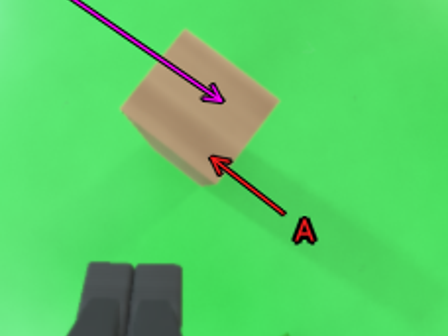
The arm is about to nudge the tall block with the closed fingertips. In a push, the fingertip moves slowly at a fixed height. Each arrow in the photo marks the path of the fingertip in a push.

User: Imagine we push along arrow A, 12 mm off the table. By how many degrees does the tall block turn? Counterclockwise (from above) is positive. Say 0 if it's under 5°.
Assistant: 0
